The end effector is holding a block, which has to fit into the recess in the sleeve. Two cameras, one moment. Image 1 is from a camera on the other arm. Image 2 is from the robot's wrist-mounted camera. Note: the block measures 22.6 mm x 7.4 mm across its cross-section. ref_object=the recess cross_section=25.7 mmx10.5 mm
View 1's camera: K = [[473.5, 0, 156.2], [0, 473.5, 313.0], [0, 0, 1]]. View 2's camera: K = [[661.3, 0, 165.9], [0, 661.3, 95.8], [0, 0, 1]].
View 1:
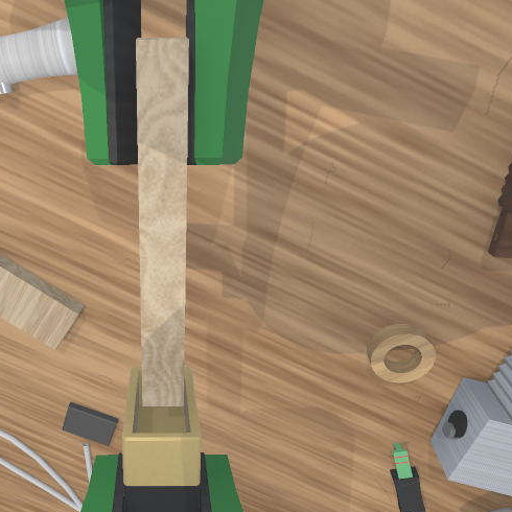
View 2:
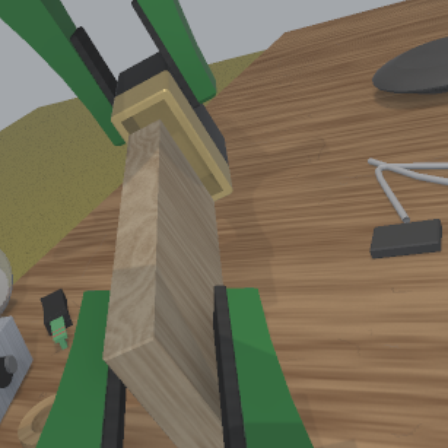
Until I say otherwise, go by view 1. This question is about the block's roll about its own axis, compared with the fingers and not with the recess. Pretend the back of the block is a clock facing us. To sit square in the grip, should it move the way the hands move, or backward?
It should move the way the hands move, 29.5°.
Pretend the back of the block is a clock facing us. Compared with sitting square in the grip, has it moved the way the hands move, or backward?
It has moved backward, 29.5°.
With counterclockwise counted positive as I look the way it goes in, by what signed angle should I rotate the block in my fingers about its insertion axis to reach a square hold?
-29.5°
